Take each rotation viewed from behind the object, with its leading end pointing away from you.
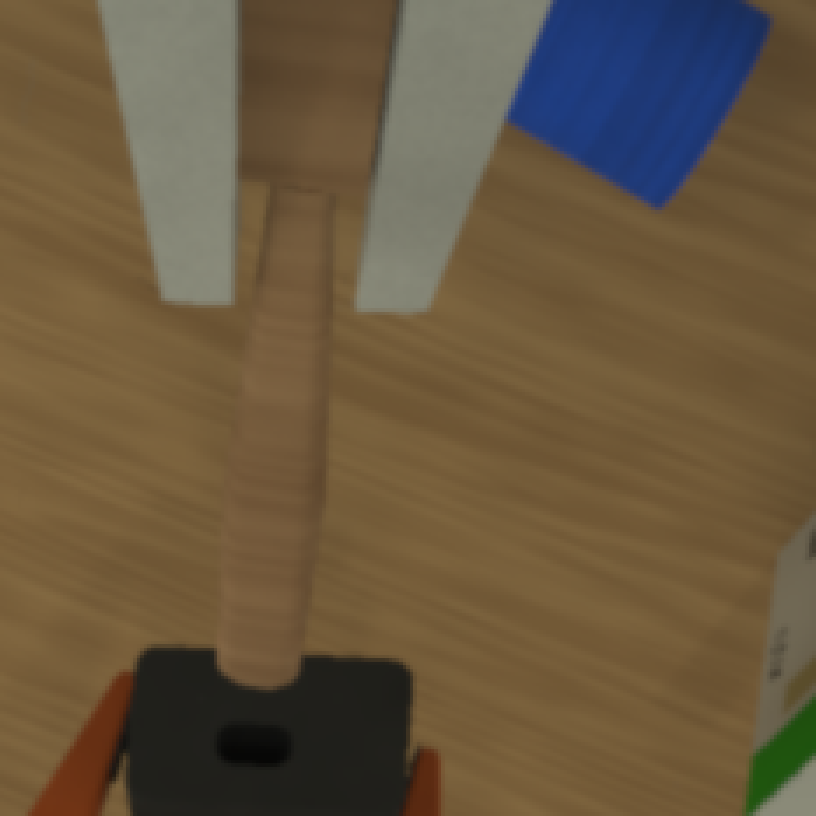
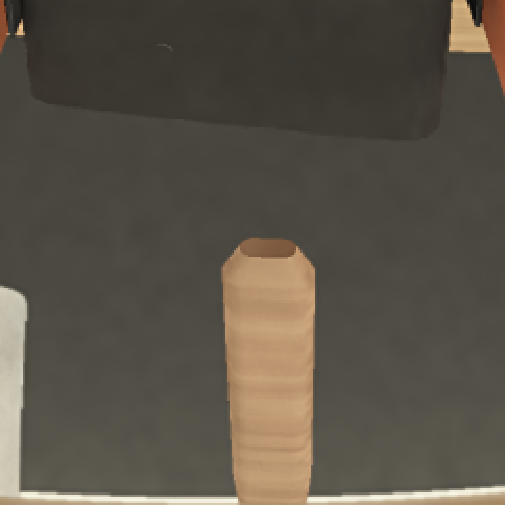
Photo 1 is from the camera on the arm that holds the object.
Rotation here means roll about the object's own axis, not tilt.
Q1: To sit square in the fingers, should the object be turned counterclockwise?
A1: yes

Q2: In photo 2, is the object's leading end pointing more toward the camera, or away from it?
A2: toward

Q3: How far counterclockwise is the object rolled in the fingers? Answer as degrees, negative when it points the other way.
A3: -6
